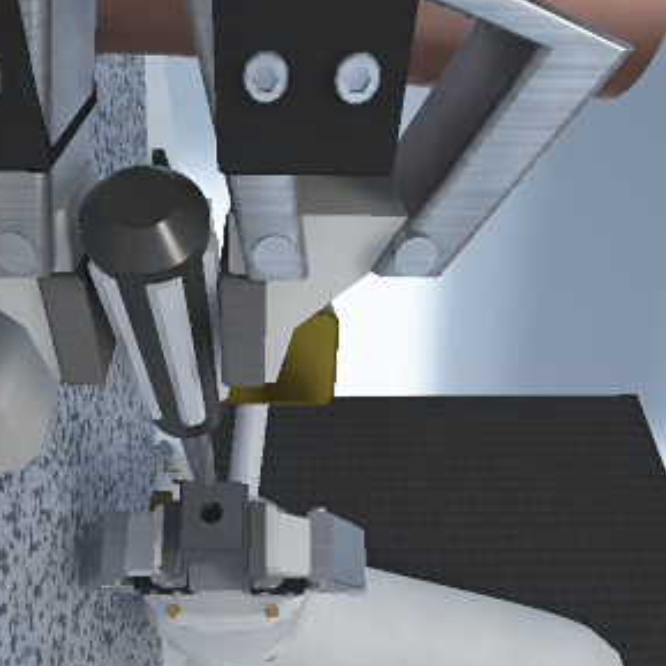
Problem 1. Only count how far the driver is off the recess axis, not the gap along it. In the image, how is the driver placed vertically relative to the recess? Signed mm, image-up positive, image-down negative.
+5.6 mm

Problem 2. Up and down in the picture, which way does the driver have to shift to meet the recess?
Down

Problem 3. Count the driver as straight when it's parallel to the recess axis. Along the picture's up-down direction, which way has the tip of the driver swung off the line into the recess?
Downward

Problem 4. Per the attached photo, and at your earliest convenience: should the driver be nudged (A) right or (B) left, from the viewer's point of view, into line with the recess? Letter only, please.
A

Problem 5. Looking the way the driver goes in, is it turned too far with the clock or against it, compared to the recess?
Against it
